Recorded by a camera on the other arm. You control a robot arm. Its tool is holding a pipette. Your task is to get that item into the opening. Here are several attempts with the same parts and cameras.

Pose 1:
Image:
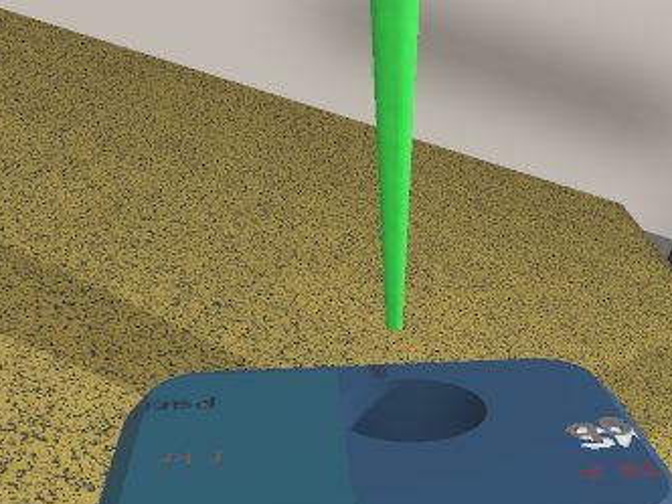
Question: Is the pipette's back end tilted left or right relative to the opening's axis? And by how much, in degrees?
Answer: 0°
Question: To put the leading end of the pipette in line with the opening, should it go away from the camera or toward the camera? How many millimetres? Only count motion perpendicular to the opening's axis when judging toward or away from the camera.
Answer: 2.1 mm toward
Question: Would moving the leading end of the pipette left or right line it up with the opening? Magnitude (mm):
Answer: 1.1 mm right
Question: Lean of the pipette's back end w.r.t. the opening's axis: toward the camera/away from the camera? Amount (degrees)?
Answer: 0°
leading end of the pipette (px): (394, 327)

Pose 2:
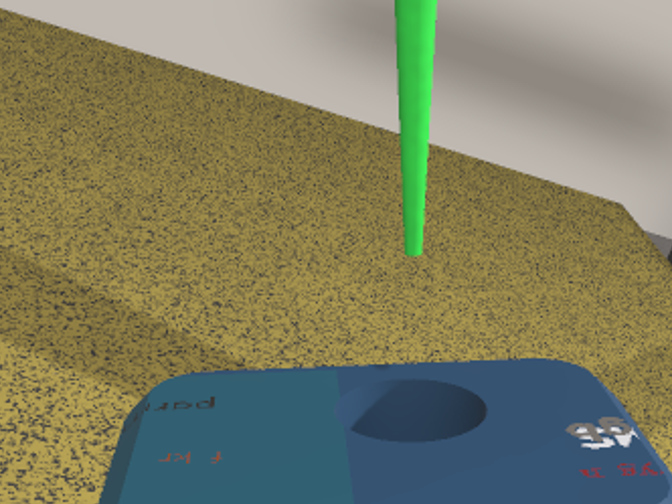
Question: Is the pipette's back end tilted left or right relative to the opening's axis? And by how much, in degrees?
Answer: 0°
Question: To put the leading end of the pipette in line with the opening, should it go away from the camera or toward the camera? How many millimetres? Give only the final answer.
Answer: 0.5 mm away
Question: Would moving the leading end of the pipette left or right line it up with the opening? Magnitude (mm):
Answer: 0.1 mm left
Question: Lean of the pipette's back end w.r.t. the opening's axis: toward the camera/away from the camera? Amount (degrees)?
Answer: 0°
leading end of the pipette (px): (413, 253)

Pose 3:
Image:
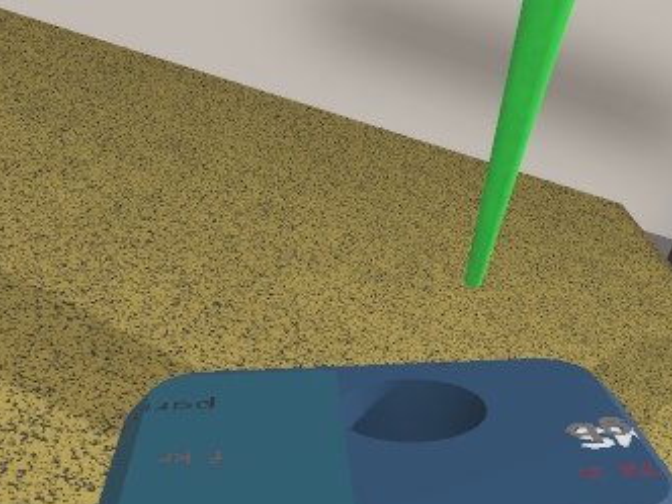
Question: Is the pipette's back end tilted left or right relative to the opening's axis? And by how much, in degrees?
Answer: 11° right
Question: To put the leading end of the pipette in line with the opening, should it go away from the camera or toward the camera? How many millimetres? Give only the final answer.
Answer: 2.7 mm toward
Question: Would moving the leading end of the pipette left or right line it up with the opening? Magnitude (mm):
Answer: 4.0 mm left
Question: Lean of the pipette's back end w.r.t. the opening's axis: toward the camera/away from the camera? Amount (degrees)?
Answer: 16° toward
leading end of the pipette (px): (472, 282)

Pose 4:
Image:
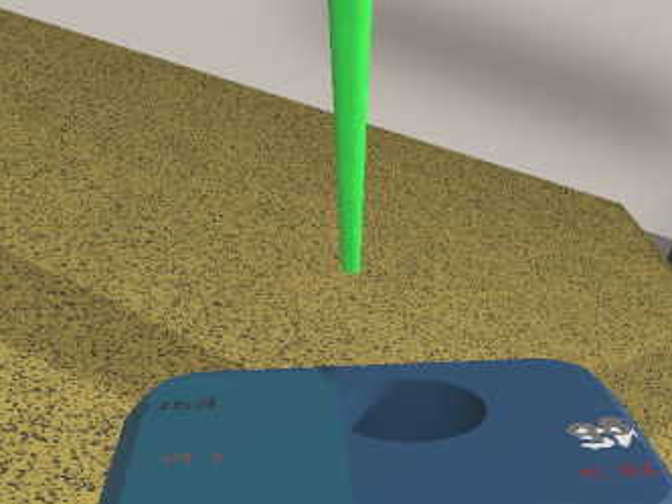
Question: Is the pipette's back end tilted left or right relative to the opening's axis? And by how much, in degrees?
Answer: 1° right
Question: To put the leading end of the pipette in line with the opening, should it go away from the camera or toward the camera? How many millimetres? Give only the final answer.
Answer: 2.0 mm away
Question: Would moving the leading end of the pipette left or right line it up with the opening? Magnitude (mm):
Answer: 3.9 mm right
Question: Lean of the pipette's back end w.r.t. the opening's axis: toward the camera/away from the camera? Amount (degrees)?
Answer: 2° away
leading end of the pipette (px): (350, 271)
